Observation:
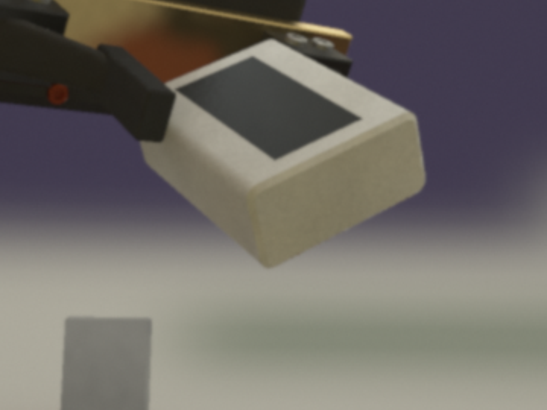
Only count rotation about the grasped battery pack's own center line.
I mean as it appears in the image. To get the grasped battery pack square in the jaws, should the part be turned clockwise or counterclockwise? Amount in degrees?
30° clockwise
